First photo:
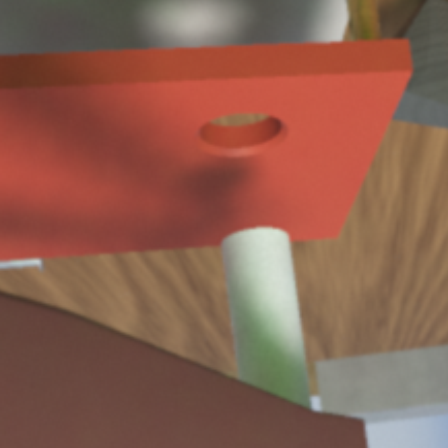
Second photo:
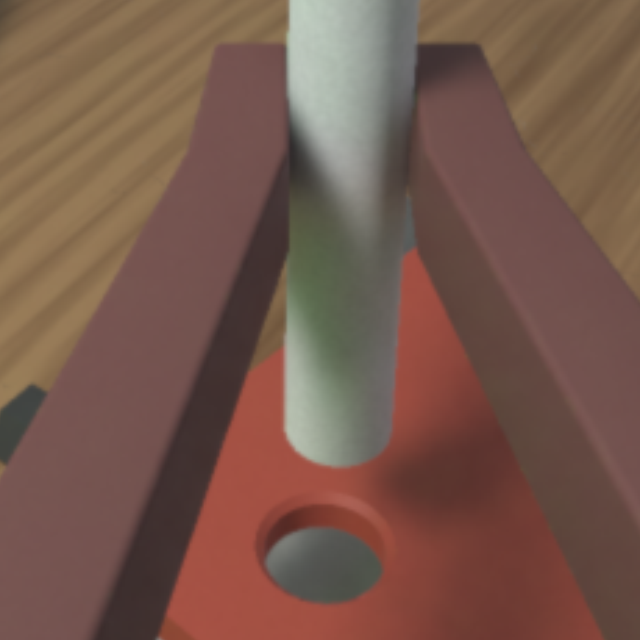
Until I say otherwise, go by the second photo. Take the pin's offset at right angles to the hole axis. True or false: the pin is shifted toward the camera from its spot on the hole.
False
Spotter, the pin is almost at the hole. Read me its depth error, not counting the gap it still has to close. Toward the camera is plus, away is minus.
-1.5 mm
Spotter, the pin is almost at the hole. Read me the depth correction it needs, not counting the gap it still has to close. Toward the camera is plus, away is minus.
+1.5 mm
